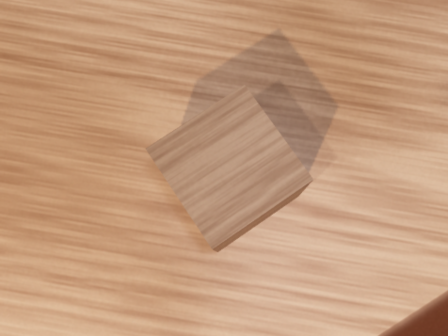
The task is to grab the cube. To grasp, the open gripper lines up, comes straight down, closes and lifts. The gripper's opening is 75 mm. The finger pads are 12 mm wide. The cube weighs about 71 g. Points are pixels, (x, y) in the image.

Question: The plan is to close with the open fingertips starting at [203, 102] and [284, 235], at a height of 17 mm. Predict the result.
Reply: It's held firmly, and lifts cleanly.
